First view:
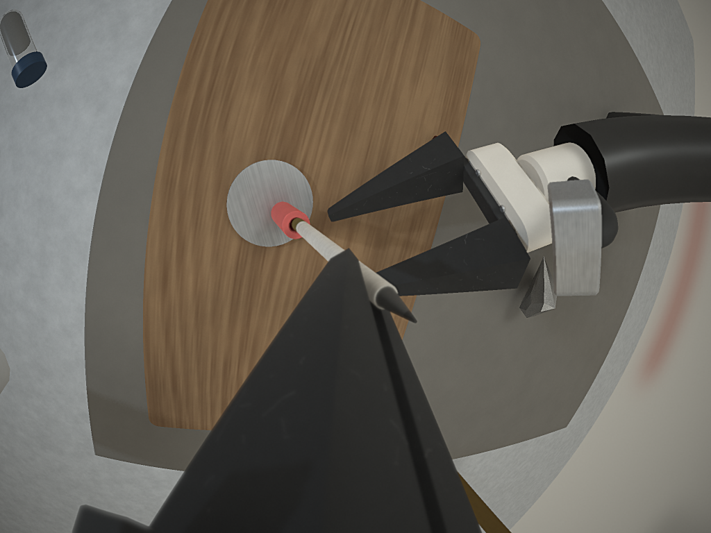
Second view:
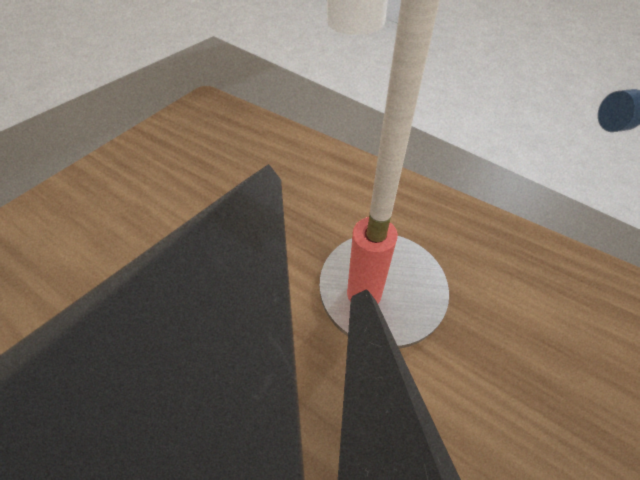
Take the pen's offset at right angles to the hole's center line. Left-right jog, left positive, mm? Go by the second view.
0.7 mm

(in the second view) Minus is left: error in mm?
0.7 mm

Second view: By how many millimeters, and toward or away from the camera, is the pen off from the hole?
1.1 mm toward the camera.

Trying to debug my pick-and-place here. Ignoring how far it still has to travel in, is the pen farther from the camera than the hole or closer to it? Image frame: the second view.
Closer
